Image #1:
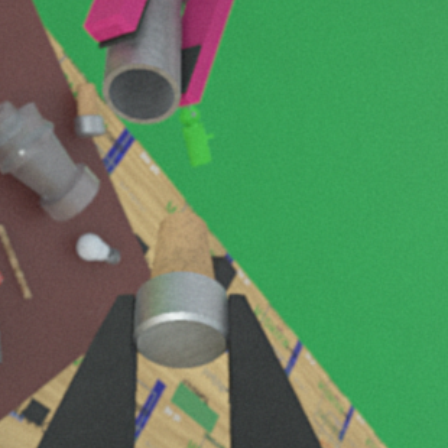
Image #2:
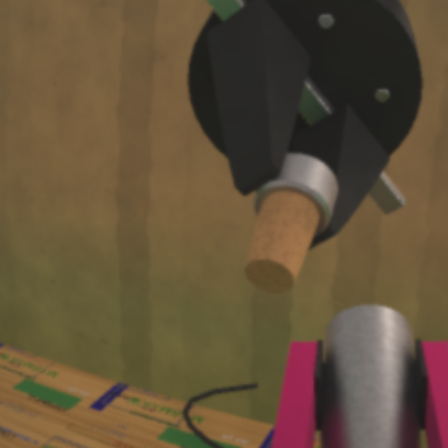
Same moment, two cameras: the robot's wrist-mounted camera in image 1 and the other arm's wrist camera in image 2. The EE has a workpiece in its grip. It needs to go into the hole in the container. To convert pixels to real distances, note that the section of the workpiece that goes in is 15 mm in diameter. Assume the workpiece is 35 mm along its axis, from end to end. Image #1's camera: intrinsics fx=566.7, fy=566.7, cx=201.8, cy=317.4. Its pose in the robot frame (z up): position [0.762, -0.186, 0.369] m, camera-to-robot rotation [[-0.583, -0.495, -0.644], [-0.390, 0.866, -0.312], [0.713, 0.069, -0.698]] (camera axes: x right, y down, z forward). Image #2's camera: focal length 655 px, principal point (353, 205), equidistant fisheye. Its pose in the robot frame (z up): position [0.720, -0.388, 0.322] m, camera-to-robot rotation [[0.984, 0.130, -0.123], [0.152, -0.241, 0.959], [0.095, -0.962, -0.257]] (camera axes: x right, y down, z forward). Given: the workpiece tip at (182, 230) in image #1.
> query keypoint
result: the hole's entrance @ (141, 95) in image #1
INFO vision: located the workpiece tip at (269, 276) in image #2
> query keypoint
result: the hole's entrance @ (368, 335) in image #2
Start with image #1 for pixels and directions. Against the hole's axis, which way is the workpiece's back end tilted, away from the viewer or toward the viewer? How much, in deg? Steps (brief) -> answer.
If it were straight, the workpiece would be seen about 56° from end-on
It's seen about 45° from end-on
Its back end leans 56 - 45 = 11° toward the viewer, so its tip points away from the viewer
=> 11° toward
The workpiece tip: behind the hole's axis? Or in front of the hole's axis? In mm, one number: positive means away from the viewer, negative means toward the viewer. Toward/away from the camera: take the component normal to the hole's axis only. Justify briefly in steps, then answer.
Image #1: tip at (182, 230), hole at (141, 95)
Image #2: tip at (269, 276), hole at (368, 335)
Let g be the gap along the axis, d the offset away from image #1's camera, and s the offset to the right in image #1
s ≈ 10.9 mm
In image #1 it looks 30.5 mm out along the axis: 0.69 g + 0.72 d - 0.04 s = 30.5
In image #2 it looks 14.4 mm out along the axis: 0.74 g - 0.41 d + 0.53 s = 14.4
Solving: g = 23.2 mm, d = 20.8 mm
=> +20.8
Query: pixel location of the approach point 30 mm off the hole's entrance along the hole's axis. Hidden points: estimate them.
(136, 200)
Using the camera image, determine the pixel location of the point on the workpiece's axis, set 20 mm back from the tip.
(182, 292)
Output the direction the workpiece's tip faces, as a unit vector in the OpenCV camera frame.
[-0.01, -0.80, 0.60]
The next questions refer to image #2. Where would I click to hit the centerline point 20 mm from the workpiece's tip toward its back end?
(288, 218)
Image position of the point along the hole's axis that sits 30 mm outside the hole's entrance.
(366, 242)
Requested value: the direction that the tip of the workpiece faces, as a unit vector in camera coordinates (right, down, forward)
[-0.16, 0.68, -0.72]
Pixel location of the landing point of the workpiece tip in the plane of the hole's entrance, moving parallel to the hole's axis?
(259, 349)
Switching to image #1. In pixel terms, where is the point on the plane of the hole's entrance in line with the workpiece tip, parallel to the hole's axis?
(183, 158)
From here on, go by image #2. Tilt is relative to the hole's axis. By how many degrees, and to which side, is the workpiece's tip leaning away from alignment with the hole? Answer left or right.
9 degrees, left
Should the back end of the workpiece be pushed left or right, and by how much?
Left, 9°
